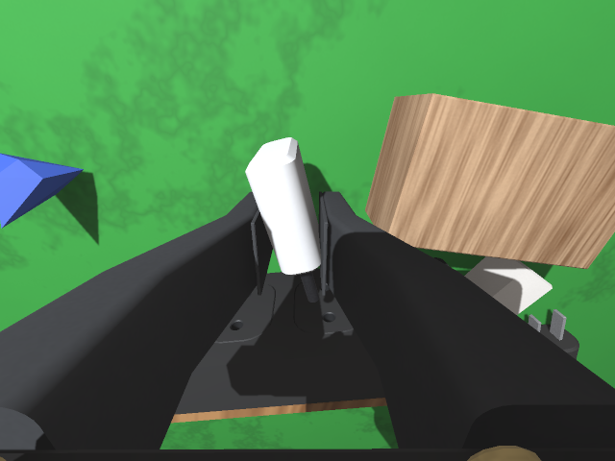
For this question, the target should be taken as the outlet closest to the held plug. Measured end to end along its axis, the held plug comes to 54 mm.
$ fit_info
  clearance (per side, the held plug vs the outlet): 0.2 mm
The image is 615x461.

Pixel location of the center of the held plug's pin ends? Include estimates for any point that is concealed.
(313, 282)

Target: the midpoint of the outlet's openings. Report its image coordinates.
(326, 300)

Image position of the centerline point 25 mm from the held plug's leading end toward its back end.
(297, 229)

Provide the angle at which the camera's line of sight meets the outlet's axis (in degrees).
49

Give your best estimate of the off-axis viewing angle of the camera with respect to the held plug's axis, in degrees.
51

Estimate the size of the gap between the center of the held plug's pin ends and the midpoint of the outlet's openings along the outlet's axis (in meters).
0.0126

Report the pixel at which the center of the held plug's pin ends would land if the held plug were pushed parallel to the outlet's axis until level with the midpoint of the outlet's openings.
(315, 306)

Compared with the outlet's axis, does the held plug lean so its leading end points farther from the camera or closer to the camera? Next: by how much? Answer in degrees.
3° farther

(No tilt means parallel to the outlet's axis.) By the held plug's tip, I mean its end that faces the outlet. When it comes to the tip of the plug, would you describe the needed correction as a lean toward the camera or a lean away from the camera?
Toward

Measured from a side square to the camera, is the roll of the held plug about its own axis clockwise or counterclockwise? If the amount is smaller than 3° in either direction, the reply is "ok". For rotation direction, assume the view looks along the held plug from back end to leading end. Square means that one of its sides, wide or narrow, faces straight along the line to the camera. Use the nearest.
clockwise

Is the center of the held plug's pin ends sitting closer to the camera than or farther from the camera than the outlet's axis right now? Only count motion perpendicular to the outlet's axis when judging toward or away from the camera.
closer

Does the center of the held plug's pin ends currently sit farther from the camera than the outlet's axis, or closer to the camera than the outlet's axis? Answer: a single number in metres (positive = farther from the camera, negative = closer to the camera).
-0.0029

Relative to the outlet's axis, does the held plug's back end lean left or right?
left

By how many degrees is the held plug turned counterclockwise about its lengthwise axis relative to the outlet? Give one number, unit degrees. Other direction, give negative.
-1

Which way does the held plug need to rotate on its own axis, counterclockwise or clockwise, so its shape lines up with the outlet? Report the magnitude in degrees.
1° counterclockwise
